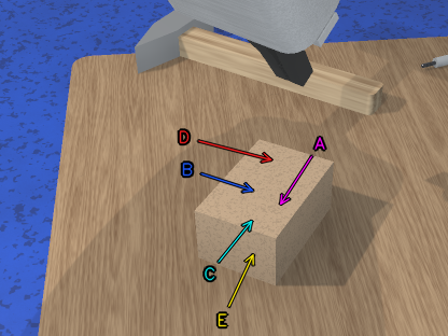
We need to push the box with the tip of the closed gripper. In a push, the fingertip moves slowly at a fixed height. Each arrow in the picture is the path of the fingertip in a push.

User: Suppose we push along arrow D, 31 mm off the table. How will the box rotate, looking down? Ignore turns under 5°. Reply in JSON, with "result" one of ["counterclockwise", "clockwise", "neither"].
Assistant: {"result": "clockwise"}
